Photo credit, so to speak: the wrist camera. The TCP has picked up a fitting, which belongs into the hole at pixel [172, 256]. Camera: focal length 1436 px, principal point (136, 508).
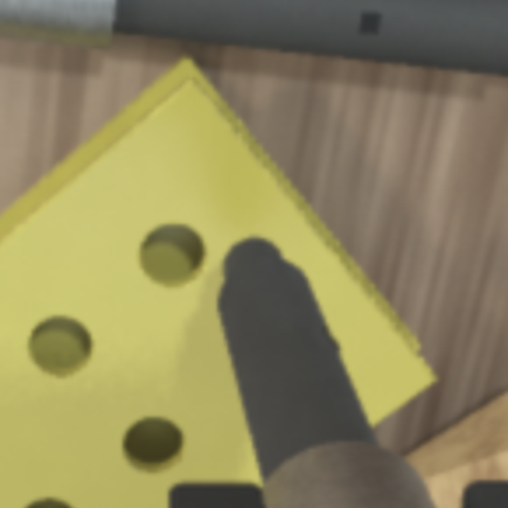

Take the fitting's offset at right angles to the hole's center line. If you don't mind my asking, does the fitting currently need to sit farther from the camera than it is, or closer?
farther
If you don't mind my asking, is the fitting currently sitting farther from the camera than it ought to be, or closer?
closer
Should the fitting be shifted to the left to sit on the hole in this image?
Yes
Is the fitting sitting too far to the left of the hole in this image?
No
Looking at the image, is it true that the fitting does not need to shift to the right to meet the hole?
Yes
